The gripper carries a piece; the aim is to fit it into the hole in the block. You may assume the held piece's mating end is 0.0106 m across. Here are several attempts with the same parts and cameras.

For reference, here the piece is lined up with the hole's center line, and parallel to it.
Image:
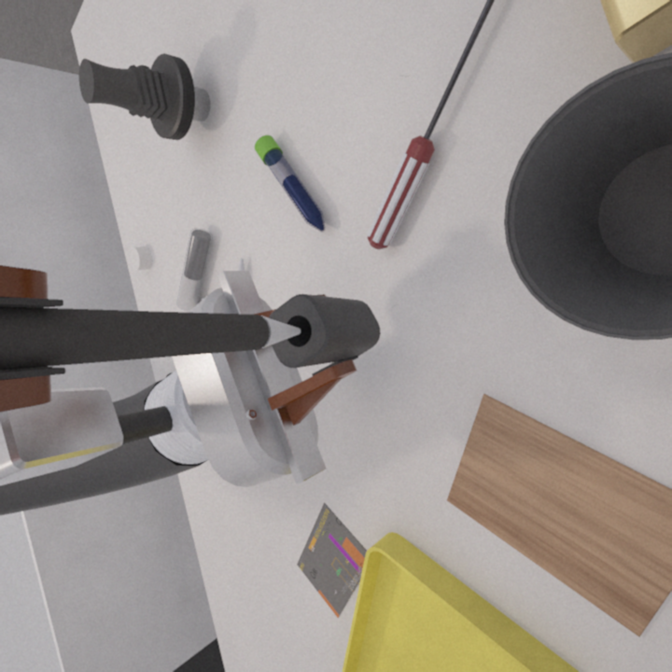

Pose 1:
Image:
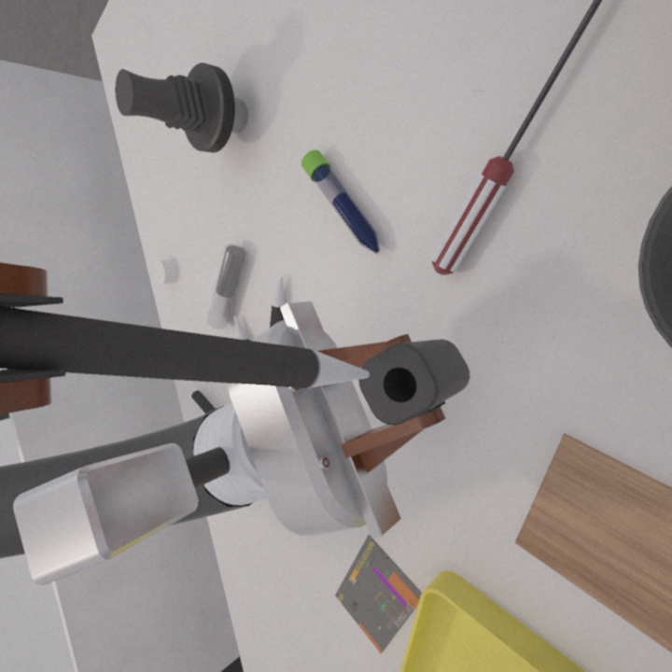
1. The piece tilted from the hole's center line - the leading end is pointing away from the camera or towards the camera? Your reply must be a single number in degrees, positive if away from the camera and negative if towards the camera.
-18
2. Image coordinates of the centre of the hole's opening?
(399, 384)
